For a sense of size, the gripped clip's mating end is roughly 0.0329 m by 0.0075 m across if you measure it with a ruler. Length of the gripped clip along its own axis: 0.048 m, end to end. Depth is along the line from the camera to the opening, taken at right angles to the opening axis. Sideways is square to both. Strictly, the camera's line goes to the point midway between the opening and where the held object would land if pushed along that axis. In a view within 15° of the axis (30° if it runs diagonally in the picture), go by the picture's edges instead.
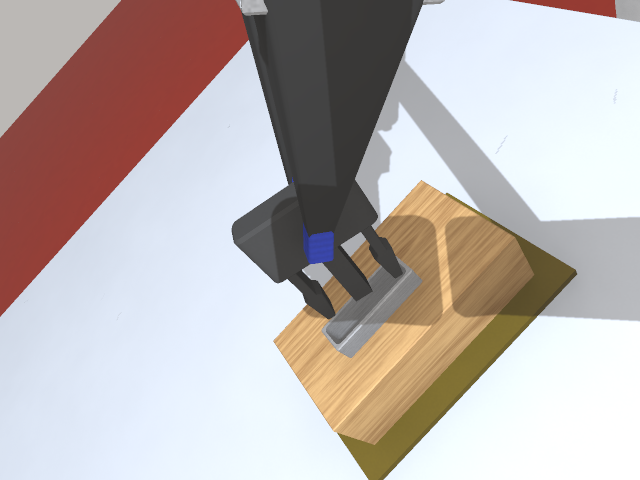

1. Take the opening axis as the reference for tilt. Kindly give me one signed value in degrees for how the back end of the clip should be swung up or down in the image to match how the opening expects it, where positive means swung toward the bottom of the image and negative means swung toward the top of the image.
+7.5°

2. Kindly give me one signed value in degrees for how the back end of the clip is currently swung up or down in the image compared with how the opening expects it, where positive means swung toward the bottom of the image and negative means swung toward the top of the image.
-7.5°

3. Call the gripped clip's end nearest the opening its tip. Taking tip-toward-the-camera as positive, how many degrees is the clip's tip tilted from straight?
4.4 degrees

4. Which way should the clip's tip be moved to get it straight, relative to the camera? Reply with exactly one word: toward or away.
away

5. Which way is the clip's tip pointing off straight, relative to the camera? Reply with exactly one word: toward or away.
toward

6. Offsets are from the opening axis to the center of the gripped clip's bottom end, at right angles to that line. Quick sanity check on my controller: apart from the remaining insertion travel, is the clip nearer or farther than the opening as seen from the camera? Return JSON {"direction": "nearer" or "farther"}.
{"direction": "farther"}

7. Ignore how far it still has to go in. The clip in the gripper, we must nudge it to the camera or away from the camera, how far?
To the camera, 2.2 mm.

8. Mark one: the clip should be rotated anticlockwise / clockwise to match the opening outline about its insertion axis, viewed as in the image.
anticlockwise

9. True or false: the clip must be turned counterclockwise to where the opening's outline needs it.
True

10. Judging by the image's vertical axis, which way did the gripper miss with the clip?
Up

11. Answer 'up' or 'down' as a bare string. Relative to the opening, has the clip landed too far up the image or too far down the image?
up
